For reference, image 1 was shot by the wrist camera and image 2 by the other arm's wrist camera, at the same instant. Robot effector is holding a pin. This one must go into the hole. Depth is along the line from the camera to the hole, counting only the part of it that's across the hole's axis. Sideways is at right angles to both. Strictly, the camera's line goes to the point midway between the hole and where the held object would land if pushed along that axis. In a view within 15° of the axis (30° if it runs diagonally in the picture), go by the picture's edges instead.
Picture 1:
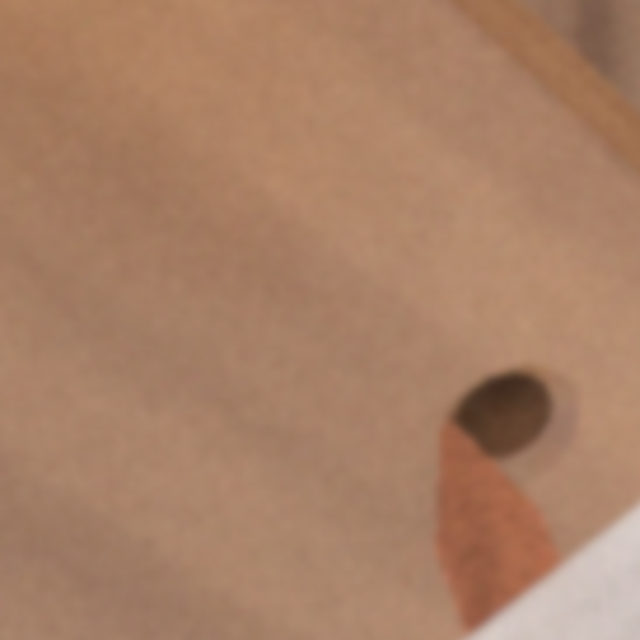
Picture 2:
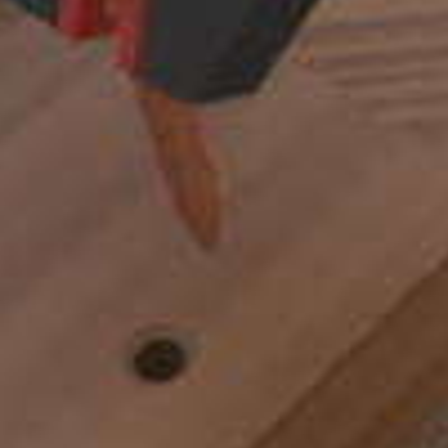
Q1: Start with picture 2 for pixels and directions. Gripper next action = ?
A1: Tilt the pin's rear end 4 degrees right and 6 degrees to the near side, pivoting on its tip. Move the pin 0.67 cm left and 0.48 cm to the near side. Then slide it straight in.
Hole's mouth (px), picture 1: [510, 428]
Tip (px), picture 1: [448, 428]
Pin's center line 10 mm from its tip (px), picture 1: [511, 590]
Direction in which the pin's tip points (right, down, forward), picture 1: [-0.31, -0.62, 0.72]
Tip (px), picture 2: [212, 253]
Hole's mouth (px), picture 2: [158, 354]
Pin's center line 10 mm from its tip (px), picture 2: [189, 175]
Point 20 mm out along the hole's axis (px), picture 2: [123, 216]
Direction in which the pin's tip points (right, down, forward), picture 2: [0.07, 0.63, 0.77]
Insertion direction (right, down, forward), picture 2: [-0.02, 0.57, 0.82]
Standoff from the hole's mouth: 0.68 cm
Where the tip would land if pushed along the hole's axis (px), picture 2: [221, 297]
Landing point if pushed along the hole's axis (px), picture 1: [396, 342]
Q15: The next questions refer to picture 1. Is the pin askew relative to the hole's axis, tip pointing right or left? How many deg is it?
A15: 7 degrees right
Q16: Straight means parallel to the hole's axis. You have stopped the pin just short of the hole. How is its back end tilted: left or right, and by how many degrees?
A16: Left, 7°
